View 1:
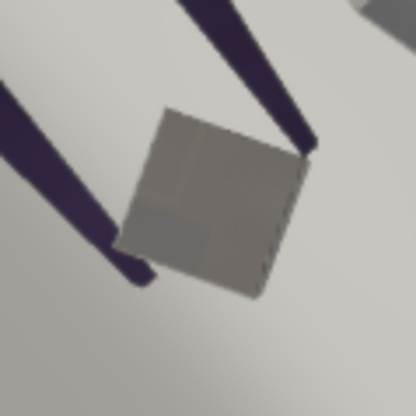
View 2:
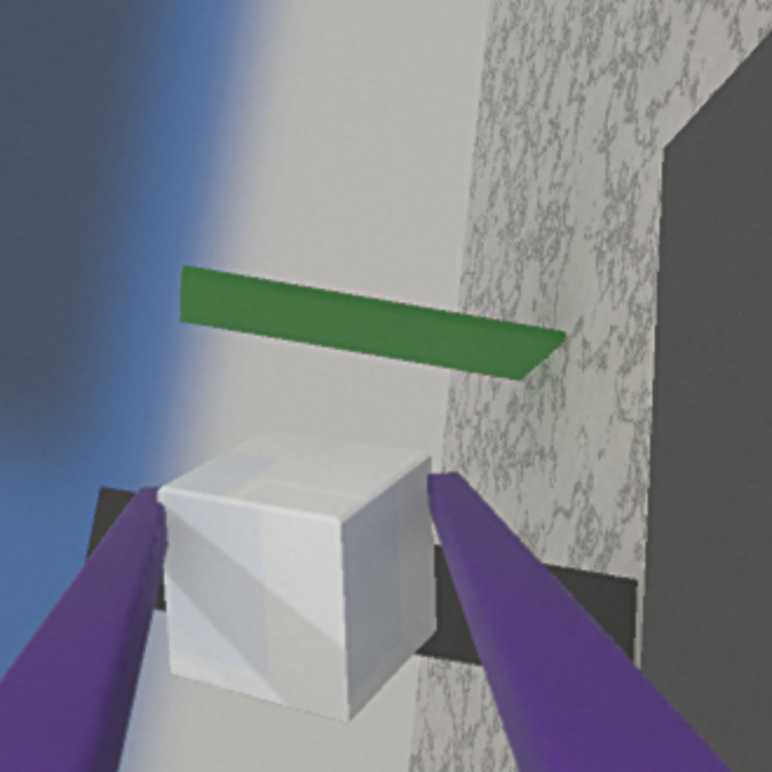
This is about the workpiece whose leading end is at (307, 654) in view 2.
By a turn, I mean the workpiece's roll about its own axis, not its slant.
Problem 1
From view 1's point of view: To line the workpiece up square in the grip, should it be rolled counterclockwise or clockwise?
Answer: Clockwise
